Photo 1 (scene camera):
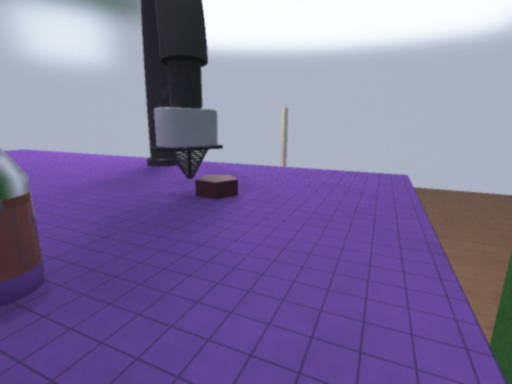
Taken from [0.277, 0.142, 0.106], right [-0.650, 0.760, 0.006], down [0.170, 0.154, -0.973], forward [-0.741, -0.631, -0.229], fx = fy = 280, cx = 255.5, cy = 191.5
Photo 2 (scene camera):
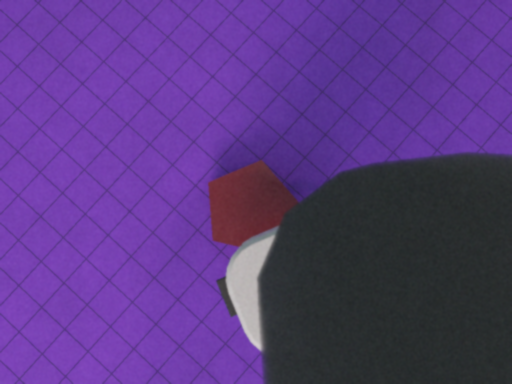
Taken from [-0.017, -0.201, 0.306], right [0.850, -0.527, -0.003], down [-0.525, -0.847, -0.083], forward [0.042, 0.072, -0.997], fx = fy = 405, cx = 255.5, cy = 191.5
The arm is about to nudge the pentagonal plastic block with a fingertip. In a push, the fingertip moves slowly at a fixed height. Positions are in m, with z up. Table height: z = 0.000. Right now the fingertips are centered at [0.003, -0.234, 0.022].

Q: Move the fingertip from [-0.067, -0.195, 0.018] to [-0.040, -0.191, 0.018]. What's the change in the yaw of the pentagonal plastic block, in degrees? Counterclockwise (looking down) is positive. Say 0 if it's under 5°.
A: 0
